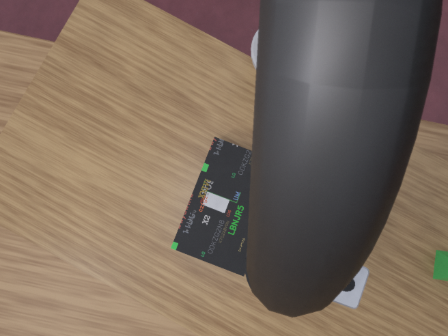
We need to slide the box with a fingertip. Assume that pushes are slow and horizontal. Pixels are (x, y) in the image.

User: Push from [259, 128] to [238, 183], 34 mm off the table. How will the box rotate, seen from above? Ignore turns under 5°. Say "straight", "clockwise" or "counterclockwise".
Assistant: straight

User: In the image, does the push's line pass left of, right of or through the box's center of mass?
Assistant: Through it

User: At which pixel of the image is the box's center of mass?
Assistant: [229, 205]

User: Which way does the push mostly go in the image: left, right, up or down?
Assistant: down
